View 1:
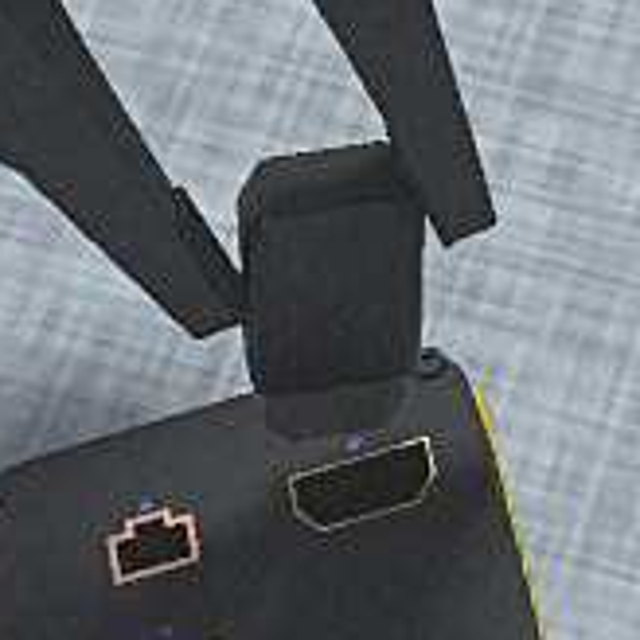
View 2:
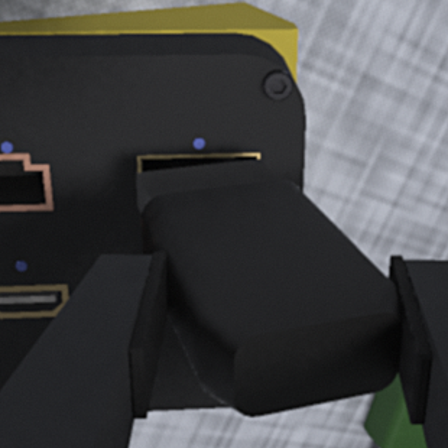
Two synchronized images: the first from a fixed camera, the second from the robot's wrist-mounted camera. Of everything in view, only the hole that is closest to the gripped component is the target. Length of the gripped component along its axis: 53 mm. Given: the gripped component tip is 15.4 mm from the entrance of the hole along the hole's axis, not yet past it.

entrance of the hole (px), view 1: [364, 487]
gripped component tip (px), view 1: [332, 409]
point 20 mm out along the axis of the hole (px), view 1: [333, 415]
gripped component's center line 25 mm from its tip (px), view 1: [331, 305]
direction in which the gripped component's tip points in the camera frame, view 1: [0.10, 0.54, 0.84]
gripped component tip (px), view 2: [199, 193]
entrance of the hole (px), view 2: [199, 183]
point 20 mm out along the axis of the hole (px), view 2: [203, 229]
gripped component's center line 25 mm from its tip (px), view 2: [245, 259]
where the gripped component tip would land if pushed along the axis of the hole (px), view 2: [196, 160]
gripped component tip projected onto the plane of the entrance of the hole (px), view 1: [355, 464]
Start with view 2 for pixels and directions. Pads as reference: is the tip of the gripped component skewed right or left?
left
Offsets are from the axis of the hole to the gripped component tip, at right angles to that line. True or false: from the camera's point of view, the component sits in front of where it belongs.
True
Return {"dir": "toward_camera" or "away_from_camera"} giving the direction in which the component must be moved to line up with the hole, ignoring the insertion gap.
{"dir": "away_from_camera"}
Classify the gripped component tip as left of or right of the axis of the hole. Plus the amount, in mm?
0 mm
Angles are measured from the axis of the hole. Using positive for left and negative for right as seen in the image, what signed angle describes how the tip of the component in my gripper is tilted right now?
14°
